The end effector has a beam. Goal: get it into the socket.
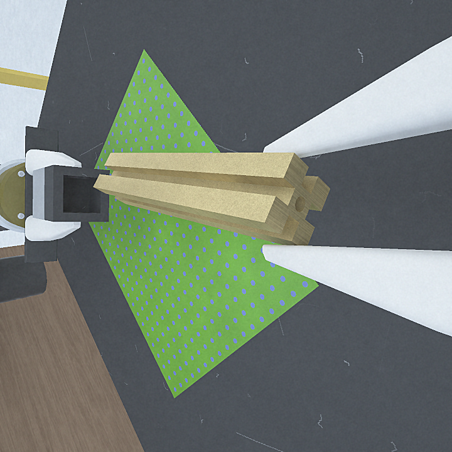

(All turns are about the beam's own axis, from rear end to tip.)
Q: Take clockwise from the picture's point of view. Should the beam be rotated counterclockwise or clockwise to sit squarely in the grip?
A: Counterclockwise

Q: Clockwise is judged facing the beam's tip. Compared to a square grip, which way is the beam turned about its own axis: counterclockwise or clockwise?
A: Counterclockwise

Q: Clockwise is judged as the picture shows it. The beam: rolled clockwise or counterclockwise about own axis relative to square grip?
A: Clockwise
